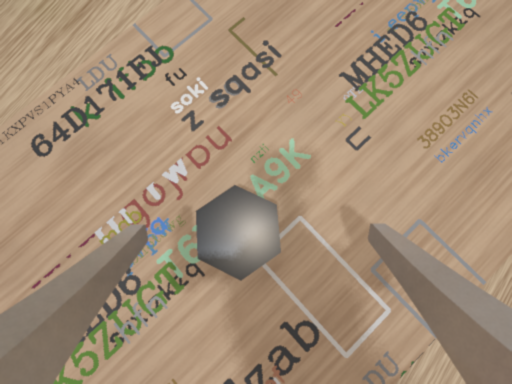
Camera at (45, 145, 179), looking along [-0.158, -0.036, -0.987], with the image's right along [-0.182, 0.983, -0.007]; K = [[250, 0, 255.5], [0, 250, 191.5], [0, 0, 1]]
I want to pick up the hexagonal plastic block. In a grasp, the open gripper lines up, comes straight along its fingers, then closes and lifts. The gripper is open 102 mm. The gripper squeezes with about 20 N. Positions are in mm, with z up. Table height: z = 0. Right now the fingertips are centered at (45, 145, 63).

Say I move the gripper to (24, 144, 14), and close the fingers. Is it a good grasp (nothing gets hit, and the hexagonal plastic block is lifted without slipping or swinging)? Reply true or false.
false

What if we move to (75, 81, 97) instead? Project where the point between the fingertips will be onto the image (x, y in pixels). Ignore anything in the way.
(39, 288)

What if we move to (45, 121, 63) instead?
(205, 221)

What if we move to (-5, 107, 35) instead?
(209, 138)

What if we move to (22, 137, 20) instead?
(251, 194)

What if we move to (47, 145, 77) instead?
(256, 237)

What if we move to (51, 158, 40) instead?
(279, 248)

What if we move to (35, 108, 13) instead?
(205, 206)

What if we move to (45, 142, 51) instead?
(251, 230)
